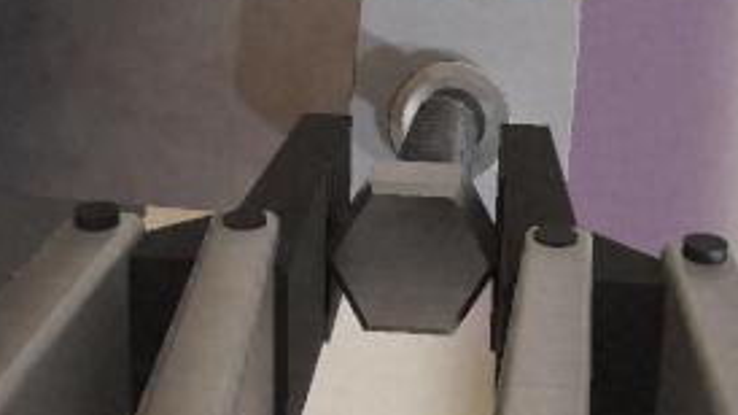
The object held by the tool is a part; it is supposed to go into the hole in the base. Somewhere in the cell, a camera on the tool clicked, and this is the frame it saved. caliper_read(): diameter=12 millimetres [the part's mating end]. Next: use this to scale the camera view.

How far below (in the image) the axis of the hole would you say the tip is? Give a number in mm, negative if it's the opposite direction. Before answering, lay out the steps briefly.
Tip at [443, 128], hole at [449, 123]
Gap along the axis ≈ 9.5 mm
Pushed straight in, it lands at [445, 125]
Its miss has a component of 2.4 px toward the bottom of the picture
Scale that way ≈ 5.38 px/mm
Offset = 2.4 / 5.38 = 0.4 mm
Answer: +0.4

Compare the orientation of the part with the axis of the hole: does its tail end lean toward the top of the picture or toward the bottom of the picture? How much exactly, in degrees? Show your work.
Tip at [443, 128]
50 mm back along its center line: [424, 203]
If it were straight, that would be at [429, 148]
The difference has a component of 55.8 px toward the bottom of the picture
At about 7.2 px/mm, that's 55.8 / 7.2 = 7.7 mm
Its tail end leans asin(7.7 / 50) = 9° that way, so its tip points toward the top of the picture
Answer: Down, 9°

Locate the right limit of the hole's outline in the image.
[485, 123]

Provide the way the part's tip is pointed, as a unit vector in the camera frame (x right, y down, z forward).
[0.03, -0.14, 0.99]

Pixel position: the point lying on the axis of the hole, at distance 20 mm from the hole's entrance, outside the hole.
[445, 129]
